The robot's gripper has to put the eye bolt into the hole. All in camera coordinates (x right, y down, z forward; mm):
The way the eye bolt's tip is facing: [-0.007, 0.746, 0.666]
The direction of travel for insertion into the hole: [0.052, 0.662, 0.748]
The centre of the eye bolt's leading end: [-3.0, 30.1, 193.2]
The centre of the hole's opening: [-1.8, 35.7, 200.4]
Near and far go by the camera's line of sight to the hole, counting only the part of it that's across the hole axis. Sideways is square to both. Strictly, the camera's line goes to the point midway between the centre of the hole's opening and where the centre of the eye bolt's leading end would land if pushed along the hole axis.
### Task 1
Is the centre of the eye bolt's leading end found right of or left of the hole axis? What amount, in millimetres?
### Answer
Left, 0.8 mm
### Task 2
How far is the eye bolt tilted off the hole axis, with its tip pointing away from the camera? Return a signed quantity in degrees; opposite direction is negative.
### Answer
-6
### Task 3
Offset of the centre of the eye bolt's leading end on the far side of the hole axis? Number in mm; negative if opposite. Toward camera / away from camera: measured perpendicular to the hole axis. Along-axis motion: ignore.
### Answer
-0.4
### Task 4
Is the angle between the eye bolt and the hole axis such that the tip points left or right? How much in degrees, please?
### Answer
Left, 4 degrees
